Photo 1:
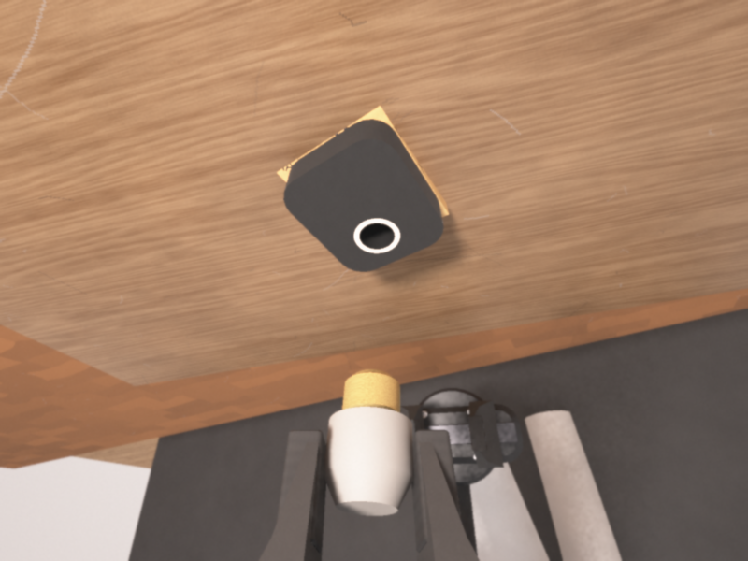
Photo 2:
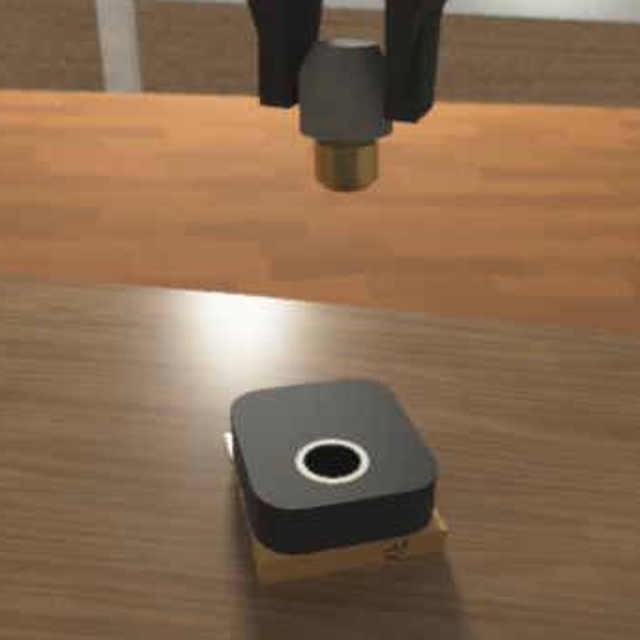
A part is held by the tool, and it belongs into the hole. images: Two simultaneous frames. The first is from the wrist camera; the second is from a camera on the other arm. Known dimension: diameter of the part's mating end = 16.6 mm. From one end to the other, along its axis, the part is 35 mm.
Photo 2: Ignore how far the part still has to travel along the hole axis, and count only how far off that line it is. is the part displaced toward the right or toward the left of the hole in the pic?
toward the right
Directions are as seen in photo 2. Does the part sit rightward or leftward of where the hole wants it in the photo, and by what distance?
Rightward, 1.7 mm
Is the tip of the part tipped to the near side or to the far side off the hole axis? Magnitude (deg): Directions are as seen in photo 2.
Near side, 1 deg
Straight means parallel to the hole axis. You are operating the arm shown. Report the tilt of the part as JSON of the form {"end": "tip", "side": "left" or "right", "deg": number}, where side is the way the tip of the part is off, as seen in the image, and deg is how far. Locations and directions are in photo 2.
{"end": "tip", "side": "right", "deg": 2}
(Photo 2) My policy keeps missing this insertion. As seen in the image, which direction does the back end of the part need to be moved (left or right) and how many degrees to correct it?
Right, 2 degrees
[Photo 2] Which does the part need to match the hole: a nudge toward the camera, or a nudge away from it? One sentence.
It needs a nudge toward the camera.
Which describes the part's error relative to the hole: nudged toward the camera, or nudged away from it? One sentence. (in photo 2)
It's nudged away from the camera.
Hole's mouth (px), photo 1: [377, 236]
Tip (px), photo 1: [372, 378]
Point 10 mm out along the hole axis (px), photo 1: [377, 251]
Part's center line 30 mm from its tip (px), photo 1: [367, 488]
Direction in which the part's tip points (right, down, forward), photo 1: [0.05, -0.73, 0.68]
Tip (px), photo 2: [346, 186]
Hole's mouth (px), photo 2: [332, 460]
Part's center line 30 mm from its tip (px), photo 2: [345, 63]
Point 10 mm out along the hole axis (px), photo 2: [333, 432]
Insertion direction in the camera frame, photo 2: [-0.04, 0.88, 0.48]
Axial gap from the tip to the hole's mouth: 7.84 cm
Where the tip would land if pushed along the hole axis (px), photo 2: [338, 436]
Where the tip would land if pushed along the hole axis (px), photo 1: [373, 216]
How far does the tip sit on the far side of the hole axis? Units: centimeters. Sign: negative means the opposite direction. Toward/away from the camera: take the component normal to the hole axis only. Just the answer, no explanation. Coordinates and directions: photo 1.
-1.22
